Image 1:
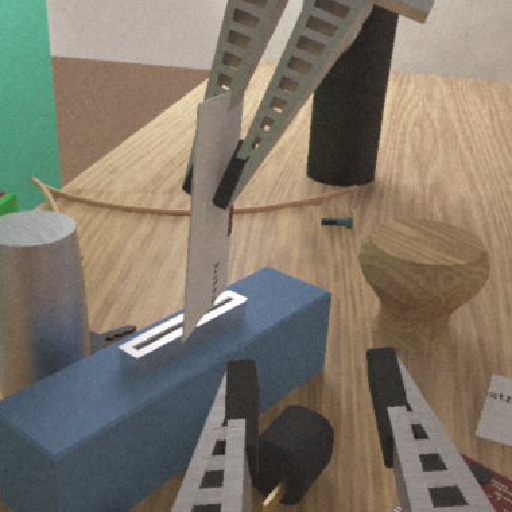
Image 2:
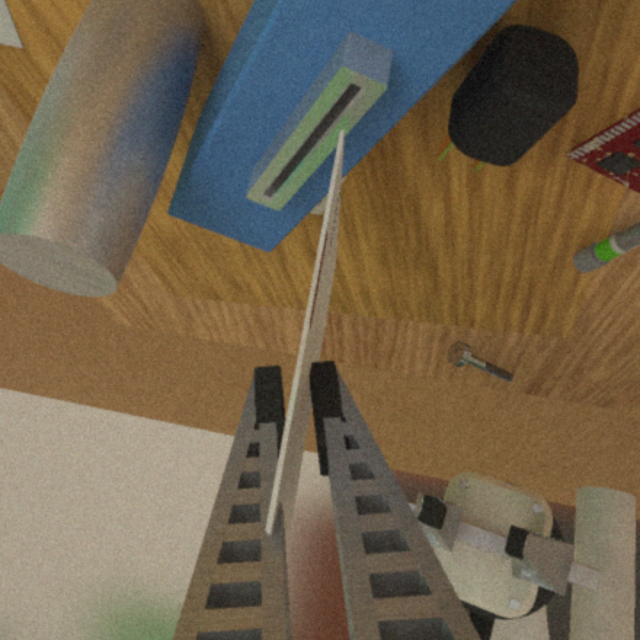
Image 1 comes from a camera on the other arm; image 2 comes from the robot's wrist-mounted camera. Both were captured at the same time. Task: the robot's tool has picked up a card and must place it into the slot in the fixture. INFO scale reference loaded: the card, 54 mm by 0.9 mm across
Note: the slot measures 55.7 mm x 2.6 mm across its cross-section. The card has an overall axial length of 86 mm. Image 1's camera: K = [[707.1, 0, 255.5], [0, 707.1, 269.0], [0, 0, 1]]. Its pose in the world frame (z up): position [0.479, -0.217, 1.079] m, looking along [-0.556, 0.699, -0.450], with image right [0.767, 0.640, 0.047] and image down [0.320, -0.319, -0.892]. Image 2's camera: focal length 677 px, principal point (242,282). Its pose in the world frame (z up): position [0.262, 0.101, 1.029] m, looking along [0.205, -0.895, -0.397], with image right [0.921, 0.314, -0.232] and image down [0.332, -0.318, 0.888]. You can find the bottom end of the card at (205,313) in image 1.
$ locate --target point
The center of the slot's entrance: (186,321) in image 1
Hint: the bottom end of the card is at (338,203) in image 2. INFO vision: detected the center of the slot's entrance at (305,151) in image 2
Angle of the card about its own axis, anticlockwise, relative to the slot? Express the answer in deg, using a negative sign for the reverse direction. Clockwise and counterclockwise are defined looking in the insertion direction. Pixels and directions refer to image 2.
25
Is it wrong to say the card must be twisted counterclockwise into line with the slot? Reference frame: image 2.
Yes
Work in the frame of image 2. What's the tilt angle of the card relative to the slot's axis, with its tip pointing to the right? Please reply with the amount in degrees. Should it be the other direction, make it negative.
-1
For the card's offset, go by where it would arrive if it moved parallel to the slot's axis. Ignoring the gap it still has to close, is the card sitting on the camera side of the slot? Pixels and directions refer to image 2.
No
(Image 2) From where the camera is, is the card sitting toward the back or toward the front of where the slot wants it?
back
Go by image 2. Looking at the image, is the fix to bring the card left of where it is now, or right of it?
The fix is to bring it left.
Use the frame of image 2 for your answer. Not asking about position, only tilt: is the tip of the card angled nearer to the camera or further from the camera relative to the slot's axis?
Further
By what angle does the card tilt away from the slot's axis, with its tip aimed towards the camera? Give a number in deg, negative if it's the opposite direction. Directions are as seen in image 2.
-5
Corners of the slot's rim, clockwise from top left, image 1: (133,346), (229,297), (233,299), (138,349)
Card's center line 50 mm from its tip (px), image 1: (215,192)
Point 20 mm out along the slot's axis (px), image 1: (187,278)
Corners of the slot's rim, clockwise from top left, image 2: (350,85), (361,90), (271,199), (262,196)
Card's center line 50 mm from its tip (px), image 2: (305,385)
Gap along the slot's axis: 9.7 mm
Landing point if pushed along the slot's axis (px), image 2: (344,172)
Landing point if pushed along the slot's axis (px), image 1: (205,334)
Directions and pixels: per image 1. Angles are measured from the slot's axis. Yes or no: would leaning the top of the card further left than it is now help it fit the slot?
yes
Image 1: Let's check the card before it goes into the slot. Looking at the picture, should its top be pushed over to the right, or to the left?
Left
